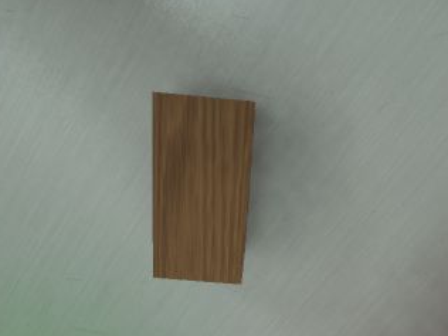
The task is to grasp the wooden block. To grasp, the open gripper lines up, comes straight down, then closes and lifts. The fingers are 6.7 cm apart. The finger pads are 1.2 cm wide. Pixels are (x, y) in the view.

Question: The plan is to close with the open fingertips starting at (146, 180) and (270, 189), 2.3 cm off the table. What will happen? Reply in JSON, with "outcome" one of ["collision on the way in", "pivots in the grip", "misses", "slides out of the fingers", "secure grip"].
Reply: {"outcome": "secure grip"}
